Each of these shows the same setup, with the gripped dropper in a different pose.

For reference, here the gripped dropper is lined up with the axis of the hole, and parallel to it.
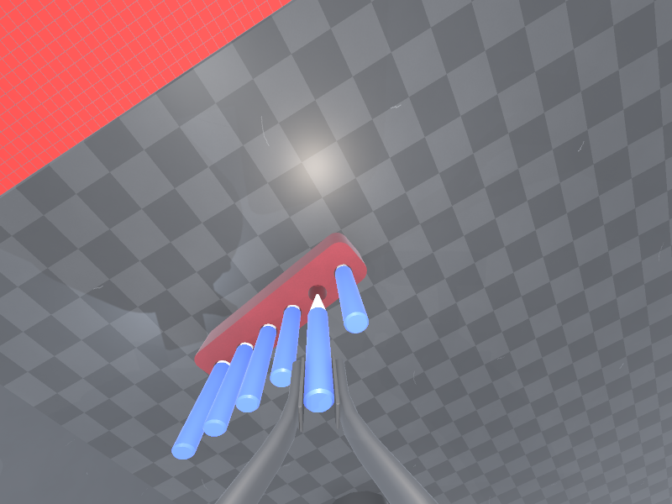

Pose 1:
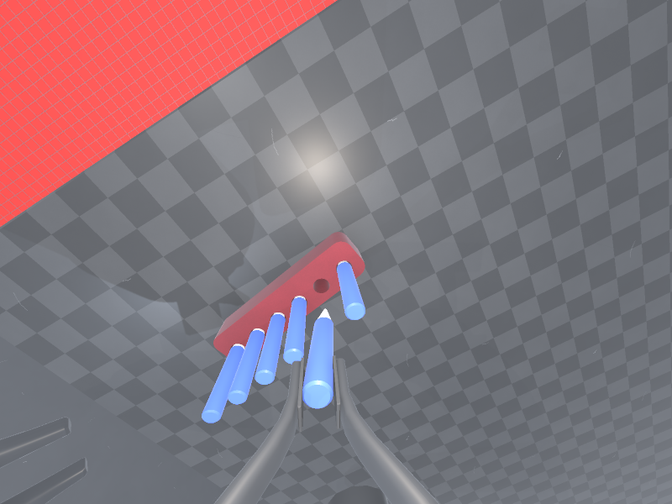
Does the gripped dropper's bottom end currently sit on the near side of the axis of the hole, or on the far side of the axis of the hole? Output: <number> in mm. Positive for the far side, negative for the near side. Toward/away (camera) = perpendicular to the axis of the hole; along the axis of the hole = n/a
4.5
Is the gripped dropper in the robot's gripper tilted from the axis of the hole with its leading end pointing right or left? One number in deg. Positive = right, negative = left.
3.7
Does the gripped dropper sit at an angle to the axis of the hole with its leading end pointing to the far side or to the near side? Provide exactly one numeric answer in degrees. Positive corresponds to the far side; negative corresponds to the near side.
12.6
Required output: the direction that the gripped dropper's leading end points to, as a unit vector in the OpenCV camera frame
[-0.02, -0.14, 0.99]
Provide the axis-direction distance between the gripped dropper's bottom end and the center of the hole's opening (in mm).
26.8 mm

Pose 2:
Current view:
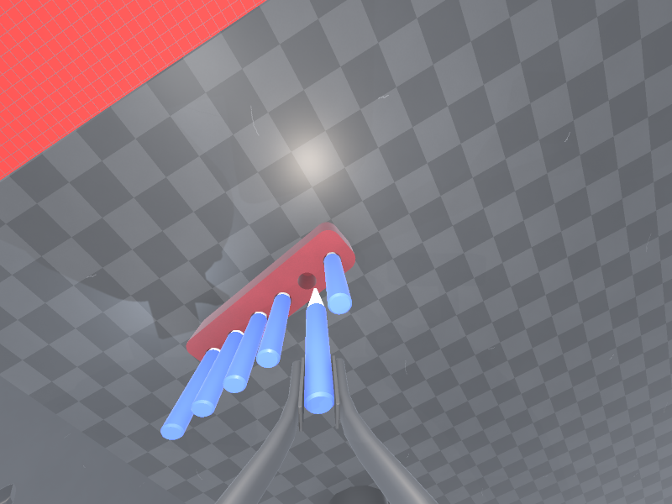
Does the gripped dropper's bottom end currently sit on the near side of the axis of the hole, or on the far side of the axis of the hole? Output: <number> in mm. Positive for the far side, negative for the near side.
1.7
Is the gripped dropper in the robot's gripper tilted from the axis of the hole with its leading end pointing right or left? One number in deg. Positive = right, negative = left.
-1.4
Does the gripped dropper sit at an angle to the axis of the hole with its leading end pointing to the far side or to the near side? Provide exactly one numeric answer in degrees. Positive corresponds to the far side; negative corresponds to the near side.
-4.3
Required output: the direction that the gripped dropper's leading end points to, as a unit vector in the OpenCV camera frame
[-0.11, -0.38, 0.92]
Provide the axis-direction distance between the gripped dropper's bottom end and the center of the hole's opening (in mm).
9.0 mm

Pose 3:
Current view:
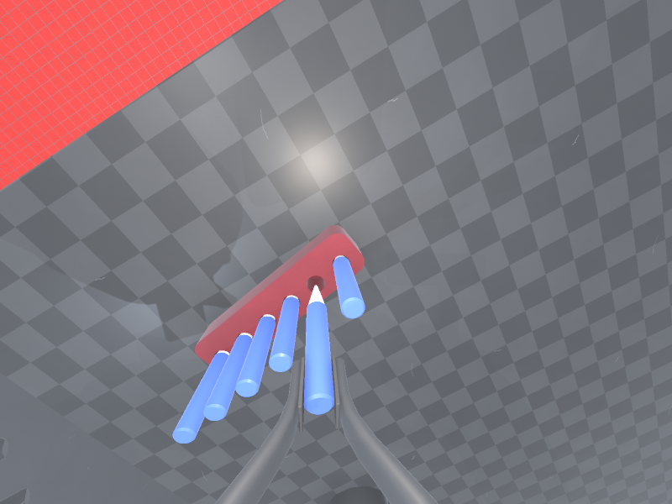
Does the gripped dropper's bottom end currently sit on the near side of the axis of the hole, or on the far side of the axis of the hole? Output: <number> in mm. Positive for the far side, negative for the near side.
-2.1
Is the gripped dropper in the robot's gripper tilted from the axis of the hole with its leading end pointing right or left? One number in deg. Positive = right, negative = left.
-0.9
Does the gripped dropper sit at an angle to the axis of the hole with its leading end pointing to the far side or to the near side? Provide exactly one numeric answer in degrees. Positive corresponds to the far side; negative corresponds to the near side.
-6.3
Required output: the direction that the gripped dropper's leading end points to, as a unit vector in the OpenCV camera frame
[-0.11, -0.41, 0.90]
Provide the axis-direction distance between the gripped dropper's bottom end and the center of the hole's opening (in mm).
8.0 mm

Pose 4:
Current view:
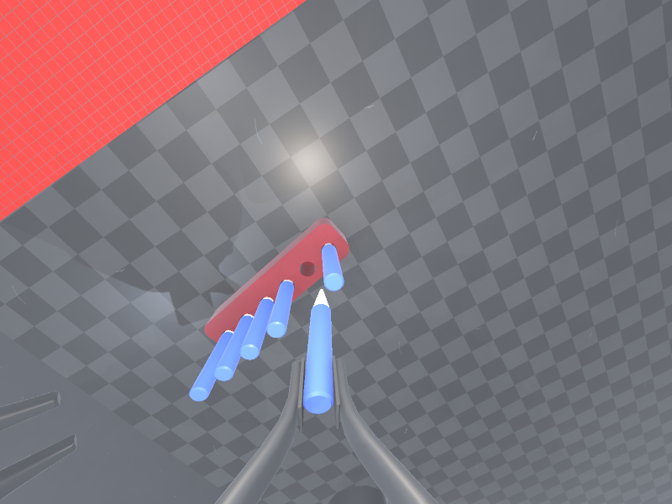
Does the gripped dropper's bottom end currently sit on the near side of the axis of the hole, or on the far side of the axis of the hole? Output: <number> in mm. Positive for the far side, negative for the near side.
0.7
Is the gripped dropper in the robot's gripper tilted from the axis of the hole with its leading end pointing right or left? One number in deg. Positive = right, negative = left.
2.2
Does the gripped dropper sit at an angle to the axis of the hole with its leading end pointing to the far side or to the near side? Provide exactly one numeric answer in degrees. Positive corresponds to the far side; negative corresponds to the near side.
-3.5
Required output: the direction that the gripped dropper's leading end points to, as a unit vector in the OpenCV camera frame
[-0.06, -0.37, 0.93]
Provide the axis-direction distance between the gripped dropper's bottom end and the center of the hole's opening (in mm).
35.6 mm

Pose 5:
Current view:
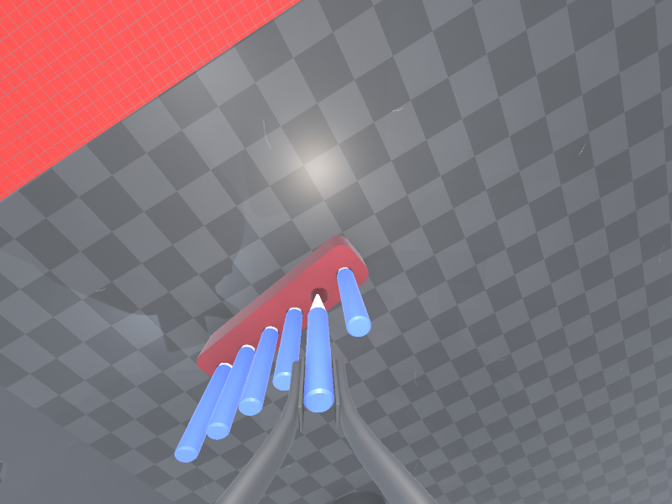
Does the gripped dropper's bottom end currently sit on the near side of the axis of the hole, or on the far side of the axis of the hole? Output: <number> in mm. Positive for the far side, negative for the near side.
-1.9
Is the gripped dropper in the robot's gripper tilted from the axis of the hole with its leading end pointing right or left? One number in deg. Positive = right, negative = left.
0.0
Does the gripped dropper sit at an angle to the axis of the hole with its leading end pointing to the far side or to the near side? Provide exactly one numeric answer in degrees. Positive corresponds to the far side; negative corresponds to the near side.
0.0
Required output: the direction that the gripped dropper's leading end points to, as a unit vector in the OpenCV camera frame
[-0.10, -0.31, 0.95]
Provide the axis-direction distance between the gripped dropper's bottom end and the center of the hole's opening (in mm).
2.6 mm

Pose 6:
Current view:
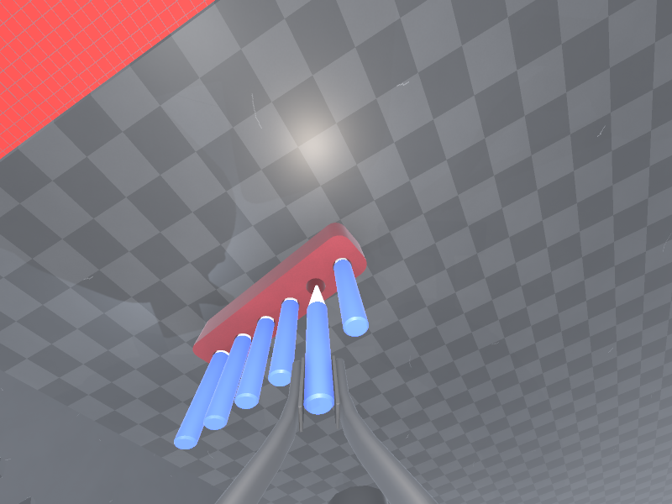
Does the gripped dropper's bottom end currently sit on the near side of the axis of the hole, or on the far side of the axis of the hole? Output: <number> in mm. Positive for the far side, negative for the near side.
-0.5
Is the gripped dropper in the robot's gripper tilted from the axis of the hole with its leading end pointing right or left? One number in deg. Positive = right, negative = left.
0.0
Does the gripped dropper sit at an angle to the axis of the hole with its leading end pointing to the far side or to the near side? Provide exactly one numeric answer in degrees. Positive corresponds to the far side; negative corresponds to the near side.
0.0
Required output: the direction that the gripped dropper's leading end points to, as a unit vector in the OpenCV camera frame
[-0.10, -0.41, 0.91]
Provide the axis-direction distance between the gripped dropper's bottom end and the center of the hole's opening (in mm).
1.0 mm

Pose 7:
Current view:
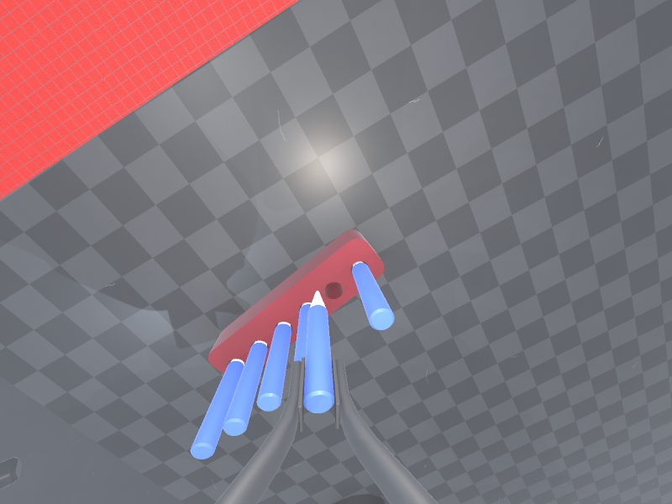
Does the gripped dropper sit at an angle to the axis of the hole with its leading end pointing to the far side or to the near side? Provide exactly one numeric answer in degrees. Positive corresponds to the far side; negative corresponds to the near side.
-2.4
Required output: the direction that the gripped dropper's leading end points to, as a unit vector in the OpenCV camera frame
[-0.10, -0.35, 0.93]
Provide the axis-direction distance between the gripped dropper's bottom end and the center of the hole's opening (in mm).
0.2 mm
